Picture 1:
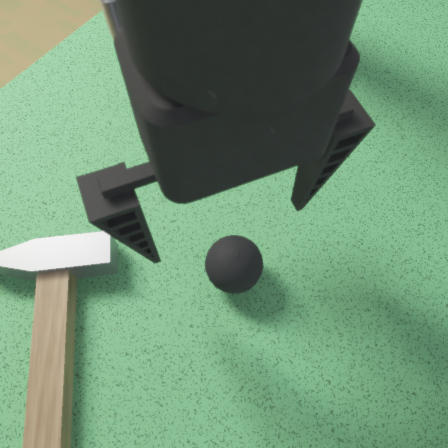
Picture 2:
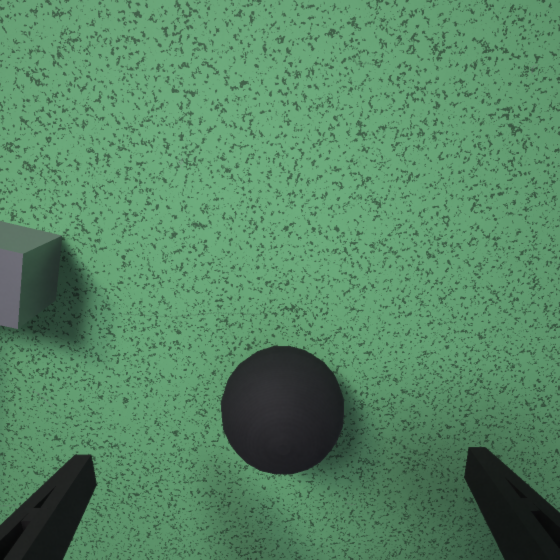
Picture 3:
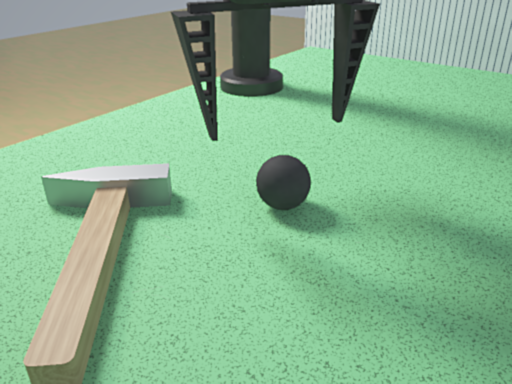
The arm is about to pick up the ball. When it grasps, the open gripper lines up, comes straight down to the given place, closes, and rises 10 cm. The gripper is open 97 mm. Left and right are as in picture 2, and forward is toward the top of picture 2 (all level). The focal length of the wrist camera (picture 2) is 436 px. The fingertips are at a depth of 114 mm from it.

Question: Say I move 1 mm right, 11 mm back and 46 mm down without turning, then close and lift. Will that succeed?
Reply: Yes
